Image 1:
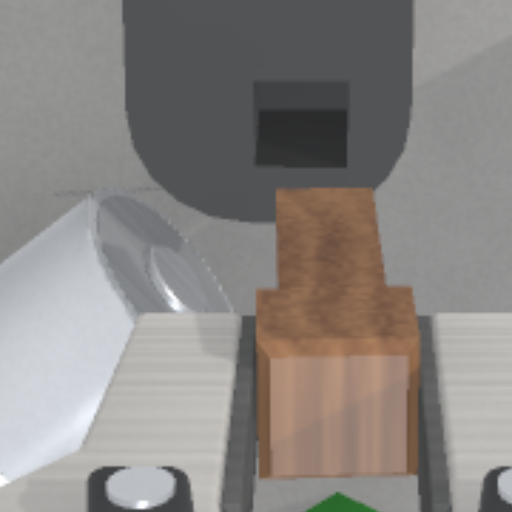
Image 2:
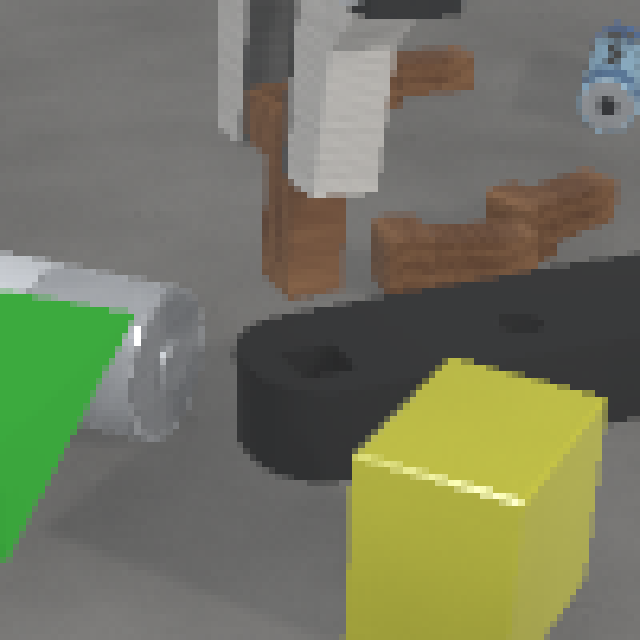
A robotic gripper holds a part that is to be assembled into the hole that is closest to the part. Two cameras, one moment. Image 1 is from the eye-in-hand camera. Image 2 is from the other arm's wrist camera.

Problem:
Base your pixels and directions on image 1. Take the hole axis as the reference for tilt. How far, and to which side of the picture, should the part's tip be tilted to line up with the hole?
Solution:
2.5° to the right
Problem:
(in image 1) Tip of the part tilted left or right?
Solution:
Left
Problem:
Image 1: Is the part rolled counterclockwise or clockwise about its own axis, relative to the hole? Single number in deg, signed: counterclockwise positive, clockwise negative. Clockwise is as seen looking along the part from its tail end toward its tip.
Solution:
0.5
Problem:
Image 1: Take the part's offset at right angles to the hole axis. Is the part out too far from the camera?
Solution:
Yes
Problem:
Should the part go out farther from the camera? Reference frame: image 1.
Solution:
No
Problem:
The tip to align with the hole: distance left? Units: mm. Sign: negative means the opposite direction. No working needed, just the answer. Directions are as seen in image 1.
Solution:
2.6
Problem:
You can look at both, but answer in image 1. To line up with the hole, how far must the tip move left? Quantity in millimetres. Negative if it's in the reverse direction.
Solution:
2.6
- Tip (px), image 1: (324, 230)
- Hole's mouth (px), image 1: (300, 124)
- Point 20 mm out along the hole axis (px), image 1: (296, 213)
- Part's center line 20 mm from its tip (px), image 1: (332, 340)
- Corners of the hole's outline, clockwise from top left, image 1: (253, 80), (348, 81), (347, 167), (254, 166)
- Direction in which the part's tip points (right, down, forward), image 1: [-0.04, -0.34, 0.94]
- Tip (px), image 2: (302, 283)
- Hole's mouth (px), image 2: (318, 360)
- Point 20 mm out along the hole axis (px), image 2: (319, 246)
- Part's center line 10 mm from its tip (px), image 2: (303, 225)
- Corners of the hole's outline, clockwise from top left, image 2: (278, 353), (331, 343), (358, 368), (304, 379)
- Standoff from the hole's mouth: 15.4 mm
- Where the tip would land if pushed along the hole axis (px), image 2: (302, 372)
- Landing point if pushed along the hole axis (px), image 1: (325, 160)
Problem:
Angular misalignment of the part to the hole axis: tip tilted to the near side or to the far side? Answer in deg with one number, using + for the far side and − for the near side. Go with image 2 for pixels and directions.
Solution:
2.3
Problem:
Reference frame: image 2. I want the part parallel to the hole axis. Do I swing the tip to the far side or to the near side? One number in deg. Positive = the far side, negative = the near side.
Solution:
-2.3
